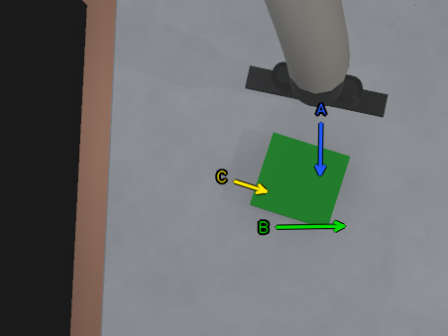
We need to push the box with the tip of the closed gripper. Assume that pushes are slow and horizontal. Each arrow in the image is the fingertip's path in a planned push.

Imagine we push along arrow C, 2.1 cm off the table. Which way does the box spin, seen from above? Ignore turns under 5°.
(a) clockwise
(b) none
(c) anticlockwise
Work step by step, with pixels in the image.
The push goes from (235, 181) to (265, 191).
In the image, it goes mostly right.
The center of mass is at (300, 181).
The push's line passes below the center of mass.
Pushing right, below the center of mass, turns it counterclockwise.
Answer: c
